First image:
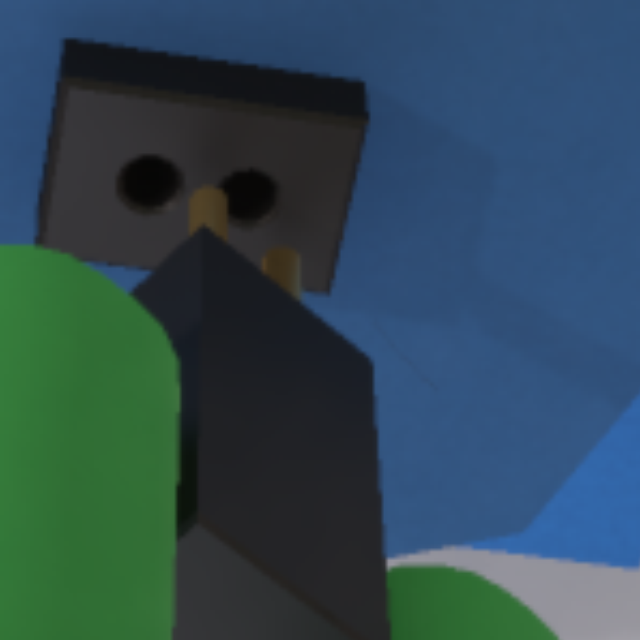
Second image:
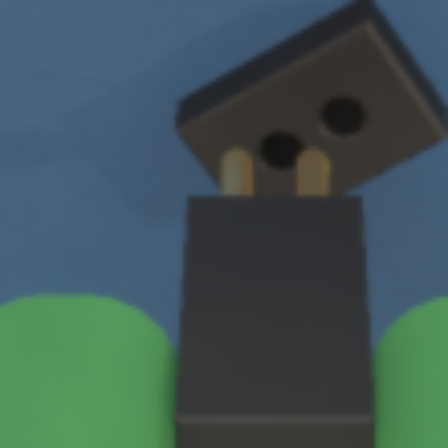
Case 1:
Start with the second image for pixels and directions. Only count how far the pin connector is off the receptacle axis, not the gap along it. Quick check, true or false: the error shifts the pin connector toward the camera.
False

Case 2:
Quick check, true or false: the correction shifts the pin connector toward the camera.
True

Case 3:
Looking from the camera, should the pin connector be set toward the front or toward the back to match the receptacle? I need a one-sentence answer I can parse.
It should be set toward the front.

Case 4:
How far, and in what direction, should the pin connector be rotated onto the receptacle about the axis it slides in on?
33 degrees counterclockwise

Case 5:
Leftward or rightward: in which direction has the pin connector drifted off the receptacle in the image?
Leftward

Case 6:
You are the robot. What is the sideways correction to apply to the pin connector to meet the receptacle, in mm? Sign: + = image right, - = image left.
+2.5 mm

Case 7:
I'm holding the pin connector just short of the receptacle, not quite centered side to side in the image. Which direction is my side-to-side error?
Leftward.
